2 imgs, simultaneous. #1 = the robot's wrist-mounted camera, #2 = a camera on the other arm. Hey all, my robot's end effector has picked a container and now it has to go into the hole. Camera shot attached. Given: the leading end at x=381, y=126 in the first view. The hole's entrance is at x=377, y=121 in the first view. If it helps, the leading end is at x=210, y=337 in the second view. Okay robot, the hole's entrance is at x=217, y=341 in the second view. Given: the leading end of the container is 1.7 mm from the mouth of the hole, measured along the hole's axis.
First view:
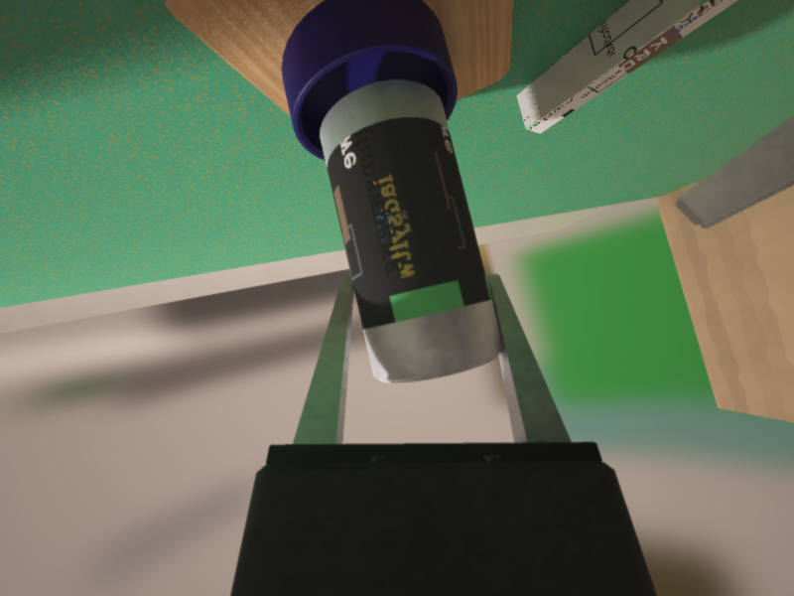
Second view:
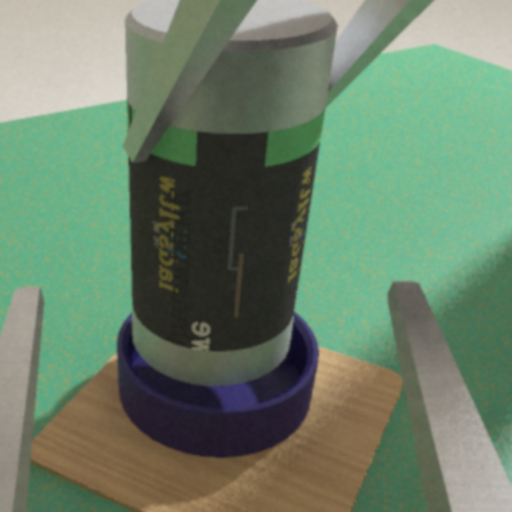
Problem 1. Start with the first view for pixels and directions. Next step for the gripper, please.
It's lined up and straight, so guide it straight in.
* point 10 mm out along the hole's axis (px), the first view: x=381, y=141
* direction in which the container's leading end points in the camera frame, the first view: [-0.23, -0.97, 0.06]
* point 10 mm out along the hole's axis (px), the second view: x=218, y=320
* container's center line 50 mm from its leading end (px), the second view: x=217, y=222
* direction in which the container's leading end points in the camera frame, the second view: [-0.01, 0.79, 0.62]
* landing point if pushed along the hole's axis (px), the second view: x=210, y=340
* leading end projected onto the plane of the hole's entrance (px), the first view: x=380, y=123
